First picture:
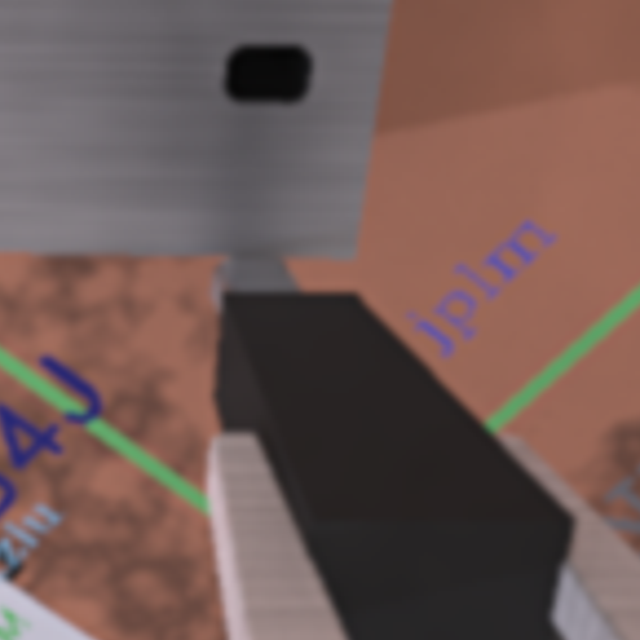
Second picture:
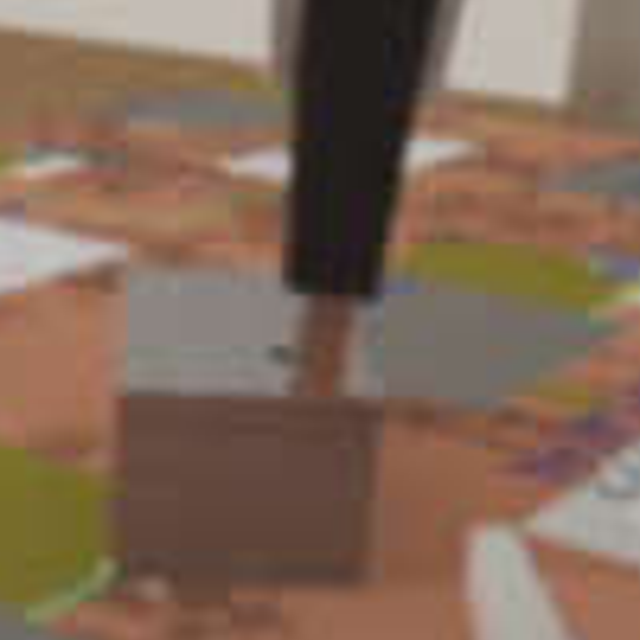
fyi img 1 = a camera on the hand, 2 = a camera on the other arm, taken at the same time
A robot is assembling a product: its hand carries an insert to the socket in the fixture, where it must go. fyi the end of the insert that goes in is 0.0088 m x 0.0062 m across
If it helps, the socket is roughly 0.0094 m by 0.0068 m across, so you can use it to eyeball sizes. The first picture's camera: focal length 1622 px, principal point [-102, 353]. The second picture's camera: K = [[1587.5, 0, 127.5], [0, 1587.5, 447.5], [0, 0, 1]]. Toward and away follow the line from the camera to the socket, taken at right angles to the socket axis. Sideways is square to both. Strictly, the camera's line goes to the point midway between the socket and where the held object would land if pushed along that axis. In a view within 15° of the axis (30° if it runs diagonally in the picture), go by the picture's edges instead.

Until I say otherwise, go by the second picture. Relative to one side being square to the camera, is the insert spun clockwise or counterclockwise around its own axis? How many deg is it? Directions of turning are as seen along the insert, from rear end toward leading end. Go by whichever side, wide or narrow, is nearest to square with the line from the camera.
Hard to tell from this view: probably between 9° clockwise and 45° counterclockwise. I'd look again from closer, or from another side.

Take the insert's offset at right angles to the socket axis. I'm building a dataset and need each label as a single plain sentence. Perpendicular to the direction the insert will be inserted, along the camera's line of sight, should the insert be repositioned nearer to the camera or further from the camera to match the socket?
It should be repositioned further from the camera.

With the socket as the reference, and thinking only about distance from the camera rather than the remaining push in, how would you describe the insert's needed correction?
Further from the camera

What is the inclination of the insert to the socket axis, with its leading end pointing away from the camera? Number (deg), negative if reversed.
-4

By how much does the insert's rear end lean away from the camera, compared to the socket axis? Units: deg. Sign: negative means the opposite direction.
4

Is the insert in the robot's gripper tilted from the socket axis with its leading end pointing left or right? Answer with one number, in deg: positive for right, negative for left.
-3

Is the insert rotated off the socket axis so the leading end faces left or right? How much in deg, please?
Left, 3°
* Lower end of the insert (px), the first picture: [249, 281]
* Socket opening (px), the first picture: [268, 74]
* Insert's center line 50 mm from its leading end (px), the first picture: [363, 495]
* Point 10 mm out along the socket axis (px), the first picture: [282, 105]
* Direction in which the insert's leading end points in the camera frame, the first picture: [0.00, -0.41, 0.91]
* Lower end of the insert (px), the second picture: [313, 397]
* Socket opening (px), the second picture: [297, 354]
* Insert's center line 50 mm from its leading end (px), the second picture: [355, 82]
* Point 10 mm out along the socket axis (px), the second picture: [301, 300]
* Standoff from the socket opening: 1 mm
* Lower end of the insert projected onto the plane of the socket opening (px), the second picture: [313, 402]
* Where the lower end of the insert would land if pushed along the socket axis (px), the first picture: [248, 278]

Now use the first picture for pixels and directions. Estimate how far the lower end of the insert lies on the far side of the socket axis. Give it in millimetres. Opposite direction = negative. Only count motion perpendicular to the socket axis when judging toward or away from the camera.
22

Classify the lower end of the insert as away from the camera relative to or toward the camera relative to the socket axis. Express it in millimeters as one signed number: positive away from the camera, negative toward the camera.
22

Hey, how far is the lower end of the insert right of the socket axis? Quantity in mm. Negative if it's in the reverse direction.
-10

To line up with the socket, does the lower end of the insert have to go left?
No

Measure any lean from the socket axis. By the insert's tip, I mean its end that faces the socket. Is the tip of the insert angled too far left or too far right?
Too far left
